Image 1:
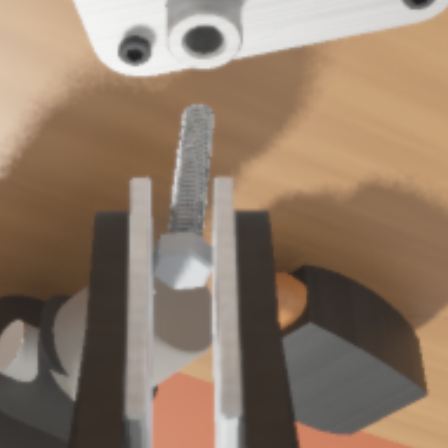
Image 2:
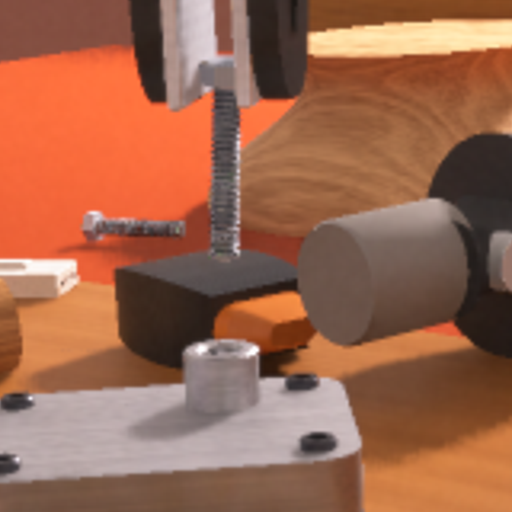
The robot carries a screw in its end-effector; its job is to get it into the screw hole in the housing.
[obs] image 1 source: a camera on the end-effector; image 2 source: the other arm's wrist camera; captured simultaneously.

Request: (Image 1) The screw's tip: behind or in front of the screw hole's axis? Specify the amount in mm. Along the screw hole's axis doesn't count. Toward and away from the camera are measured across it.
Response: Behind, 1.3 mm
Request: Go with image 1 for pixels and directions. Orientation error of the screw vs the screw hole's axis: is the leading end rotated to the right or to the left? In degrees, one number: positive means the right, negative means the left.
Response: 5
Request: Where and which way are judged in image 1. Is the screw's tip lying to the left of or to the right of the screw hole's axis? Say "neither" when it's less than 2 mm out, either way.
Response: neither
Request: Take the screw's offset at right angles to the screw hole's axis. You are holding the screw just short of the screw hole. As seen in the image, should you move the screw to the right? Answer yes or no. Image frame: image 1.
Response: Yes
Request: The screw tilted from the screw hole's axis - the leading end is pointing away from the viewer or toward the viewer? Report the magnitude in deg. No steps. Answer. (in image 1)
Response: Away, 2 degrees
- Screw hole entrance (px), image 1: x=204, y=42
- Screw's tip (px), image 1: x=198, y=115
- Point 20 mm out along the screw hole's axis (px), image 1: x=207, y=154
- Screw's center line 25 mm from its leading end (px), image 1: x=181, y=270
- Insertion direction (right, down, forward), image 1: [0.00, -0.69, 0.72]
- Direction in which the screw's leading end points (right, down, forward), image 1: [0.09, -0.66, 0.75]
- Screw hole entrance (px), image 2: x=220, y=348
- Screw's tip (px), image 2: x=223, y=256
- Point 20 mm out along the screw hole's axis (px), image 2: x=210, y=198
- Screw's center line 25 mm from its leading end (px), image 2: x=227, y=62
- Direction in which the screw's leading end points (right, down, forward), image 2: [-0.01, 0.90, 0.44]
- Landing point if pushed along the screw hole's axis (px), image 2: x=229, y=345
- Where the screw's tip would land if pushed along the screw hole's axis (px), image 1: x=197, y=49
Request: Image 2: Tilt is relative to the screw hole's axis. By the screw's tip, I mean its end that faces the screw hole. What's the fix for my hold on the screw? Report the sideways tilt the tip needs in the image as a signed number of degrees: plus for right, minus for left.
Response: 5°
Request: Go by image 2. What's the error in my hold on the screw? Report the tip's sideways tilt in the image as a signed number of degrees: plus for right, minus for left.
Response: -5°
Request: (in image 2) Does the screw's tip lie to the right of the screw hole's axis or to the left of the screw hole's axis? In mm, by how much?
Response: Right, 1.2 mm
